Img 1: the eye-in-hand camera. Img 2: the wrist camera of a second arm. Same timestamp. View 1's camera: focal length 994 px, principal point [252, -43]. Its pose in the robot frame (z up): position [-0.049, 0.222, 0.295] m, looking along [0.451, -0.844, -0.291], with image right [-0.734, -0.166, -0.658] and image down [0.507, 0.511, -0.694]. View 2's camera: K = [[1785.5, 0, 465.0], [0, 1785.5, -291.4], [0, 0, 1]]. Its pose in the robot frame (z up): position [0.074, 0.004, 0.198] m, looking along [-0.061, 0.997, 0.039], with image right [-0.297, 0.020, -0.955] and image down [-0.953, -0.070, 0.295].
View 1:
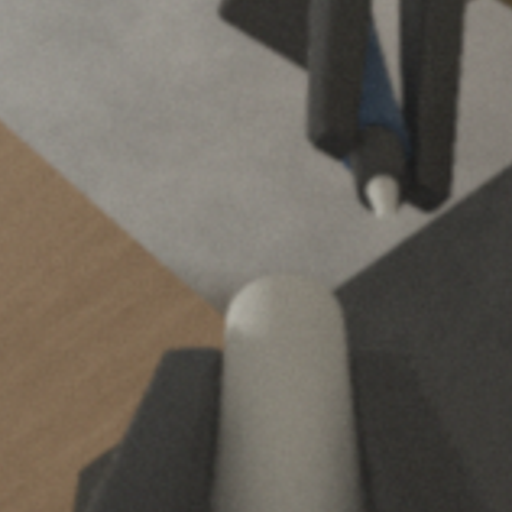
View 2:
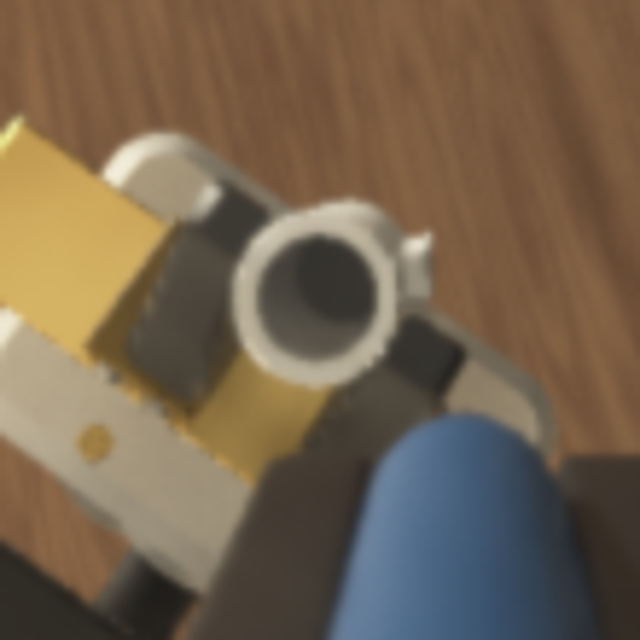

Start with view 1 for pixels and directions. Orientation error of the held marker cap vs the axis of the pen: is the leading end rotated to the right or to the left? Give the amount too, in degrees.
0 deg
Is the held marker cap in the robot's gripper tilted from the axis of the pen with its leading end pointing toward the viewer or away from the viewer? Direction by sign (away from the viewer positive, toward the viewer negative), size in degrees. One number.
1
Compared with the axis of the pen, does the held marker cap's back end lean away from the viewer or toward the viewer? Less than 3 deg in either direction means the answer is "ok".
ok
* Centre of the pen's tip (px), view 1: [389, 219]
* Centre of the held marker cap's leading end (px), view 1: [284, 323]
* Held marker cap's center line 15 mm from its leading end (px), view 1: [286, 412]
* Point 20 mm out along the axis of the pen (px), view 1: [407, 307]
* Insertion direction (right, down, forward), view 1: [0.02, -0.27, 0.96]
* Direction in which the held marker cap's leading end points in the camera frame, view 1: [0.02, -0.25, 0.97]
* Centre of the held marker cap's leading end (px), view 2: [317, 297]
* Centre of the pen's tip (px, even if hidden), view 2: [465, 454]
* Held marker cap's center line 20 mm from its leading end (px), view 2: [332, 282]
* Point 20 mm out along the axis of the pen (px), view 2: [465, 410]
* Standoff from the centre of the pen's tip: 23 mm
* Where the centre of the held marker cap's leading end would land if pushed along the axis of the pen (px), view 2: [290, 326]
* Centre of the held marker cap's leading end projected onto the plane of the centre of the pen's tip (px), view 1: [283, 221]
